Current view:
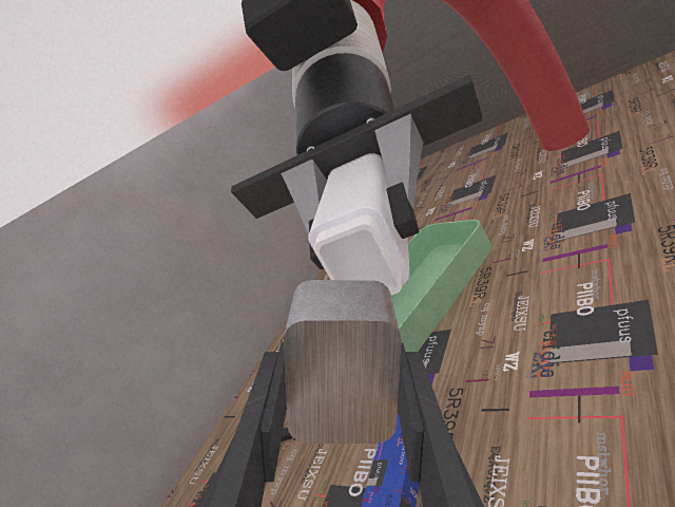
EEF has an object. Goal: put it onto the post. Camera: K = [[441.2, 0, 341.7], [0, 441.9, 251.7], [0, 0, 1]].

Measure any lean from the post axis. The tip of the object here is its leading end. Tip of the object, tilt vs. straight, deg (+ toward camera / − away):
-10°
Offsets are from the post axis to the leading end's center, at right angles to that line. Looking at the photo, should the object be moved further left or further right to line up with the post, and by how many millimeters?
Further right, 2.6 mm
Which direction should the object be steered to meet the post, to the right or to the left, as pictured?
It should be steered to the right.
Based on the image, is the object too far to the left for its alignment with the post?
Yes
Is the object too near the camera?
Yes
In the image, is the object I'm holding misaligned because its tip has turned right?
No
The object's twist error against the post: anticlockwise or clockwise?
The twist error is clockwise.
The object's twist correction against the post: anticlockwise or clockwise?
The twist correction is anticlockwise.
